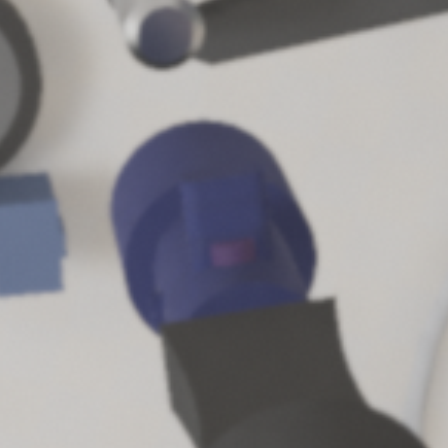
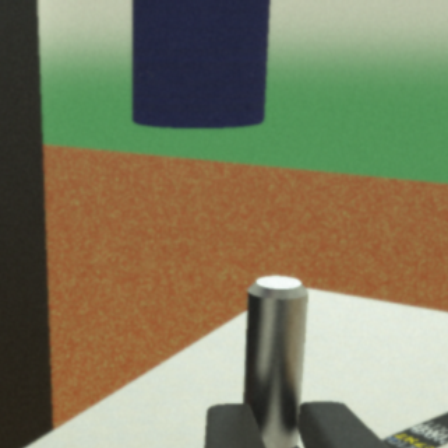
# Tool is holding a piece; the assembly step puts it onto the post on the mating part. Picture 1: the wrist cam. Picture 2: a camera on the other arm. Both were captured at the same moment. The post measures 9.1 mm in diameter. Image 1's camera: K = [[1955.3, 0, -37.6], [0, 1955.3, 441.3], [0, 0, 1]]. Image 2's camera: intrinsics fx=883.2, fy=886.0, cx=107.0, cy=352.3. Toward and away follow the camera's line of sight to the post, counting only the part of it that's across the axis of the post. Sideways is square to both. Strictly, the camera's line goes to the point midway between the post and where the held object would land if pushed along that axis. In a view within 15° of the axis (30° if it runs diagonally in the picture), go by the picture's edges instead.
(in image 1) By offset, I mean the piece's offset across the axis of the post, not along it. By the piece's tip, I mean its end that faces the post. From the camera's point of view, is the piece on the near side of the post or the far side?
The far side.
